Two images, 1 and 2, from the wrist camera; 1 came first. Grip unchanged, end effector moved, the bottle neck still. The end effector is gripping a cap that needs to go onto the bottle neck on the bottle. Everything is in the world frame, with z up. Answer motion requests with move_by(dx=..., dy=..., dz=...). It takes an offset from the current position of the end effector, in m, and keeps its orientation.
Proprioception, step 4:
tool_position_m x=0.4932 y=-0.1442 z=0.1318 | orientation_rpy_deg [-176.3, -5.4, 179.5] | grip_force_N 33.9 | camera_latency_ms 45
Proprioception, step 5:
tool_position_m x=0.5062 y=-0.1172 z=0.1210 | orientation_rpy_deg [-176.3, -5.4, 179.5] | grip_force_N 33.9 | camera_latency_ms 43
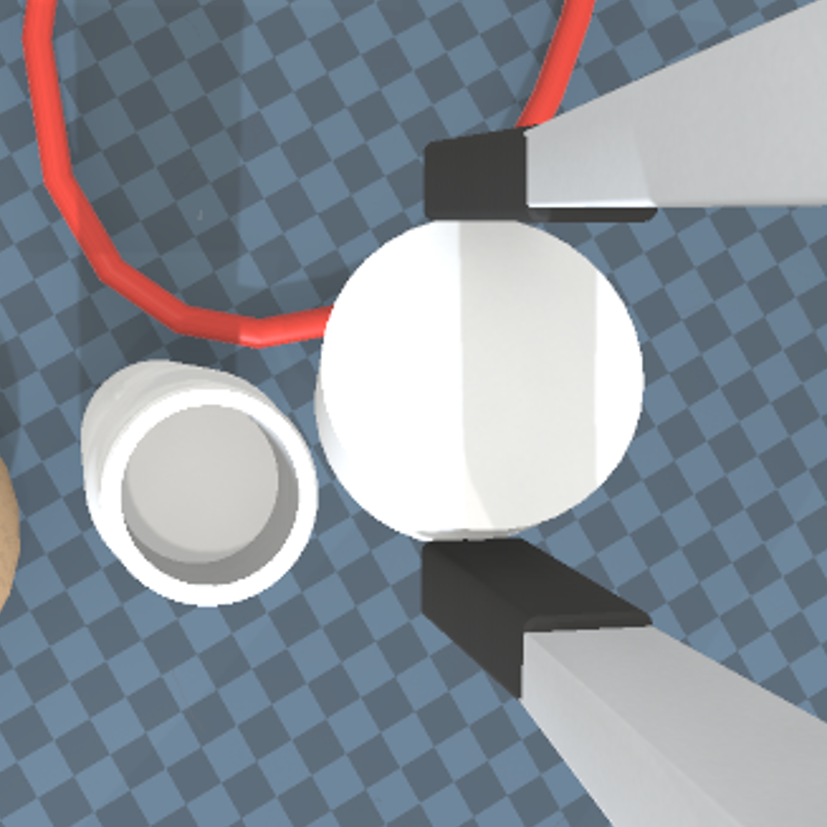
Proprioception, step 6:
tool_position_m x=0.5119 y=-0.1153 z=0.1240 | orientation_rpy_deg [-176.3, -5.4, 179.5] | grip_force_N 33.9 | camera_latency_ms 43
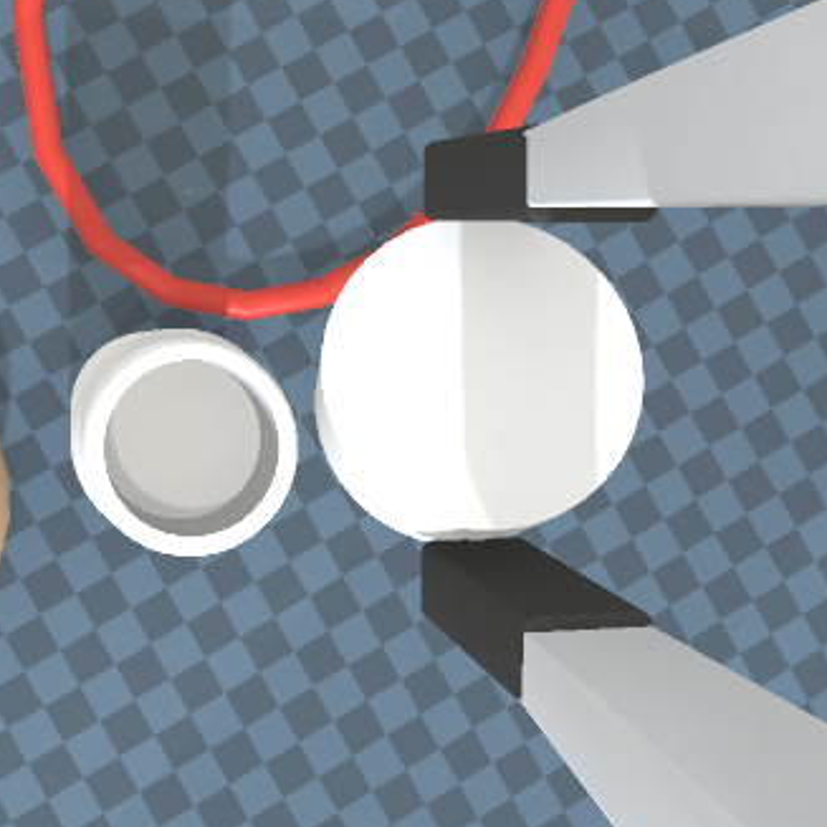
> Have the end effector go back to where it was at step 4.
move_by(dx=-0.0187, dy=-0.0289, dz=0.0078)
